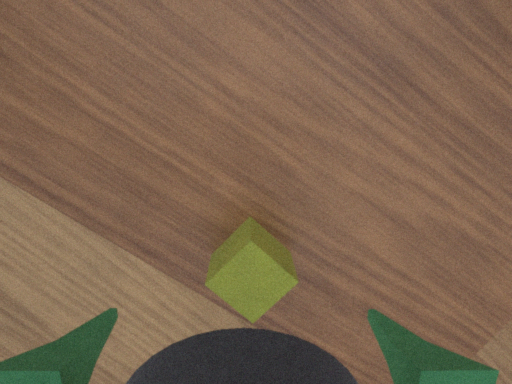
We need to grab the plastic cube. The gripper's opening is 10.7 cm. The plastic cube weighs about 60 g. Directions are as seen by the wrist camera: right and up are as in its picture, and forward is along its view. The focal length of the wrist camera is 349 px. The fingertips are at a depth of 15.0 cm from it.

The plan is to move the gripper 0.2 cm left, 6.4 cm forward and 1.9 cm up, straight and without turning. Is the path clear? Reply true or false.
true
